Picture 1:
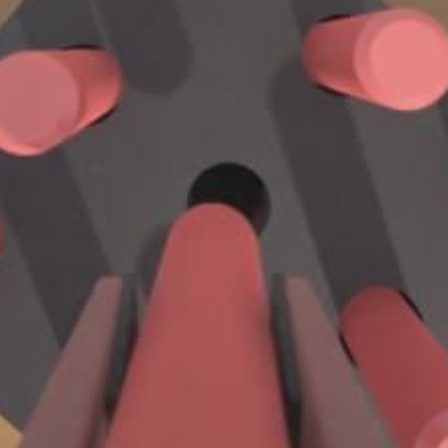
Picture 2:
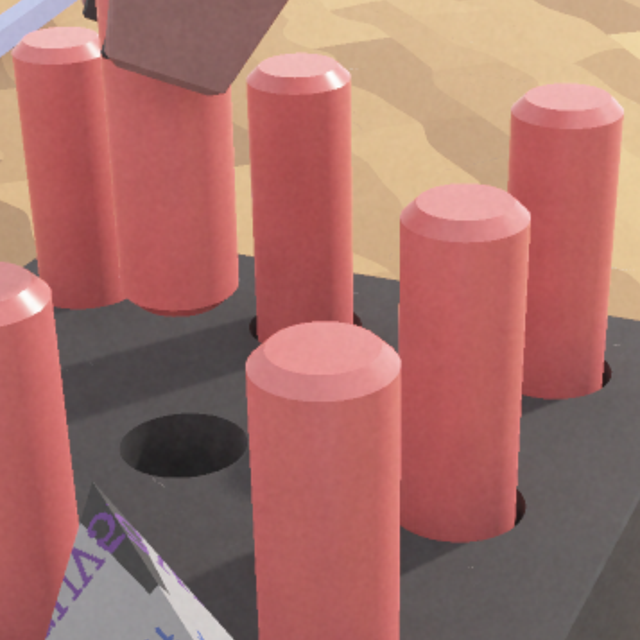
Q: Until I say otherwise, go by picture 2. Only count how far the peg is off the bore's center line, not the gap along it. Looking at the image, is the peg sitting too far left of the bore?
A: No
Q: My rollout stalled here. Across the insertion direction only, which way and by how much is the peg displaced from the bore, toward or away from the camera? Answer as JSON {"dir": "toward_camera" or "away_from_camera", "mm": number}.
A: {"dir": "toward_camera", "mm": 3.5}
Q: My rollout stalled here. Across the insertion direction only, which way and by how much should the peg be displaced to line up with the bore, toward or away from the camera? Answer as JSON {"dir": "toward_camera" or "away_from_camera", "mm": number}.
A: {"dir": "away_from_camera", "mm": 3.5}
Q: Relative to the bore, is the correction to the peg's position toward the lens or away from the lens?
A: Away from the lens
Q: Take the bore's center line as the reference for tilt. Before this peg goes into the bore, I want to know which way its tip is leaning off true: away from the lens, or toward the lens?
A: Away from the lens
